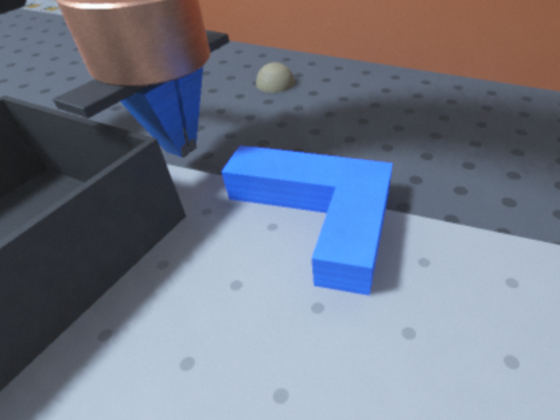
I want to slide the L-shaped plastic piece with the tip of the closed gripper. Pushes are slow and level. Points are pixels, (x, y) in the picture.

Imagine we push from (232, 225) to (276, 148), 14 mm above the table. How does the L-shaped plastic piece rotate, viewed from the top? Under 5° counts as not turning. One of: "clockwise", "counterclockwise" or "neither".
clockwise
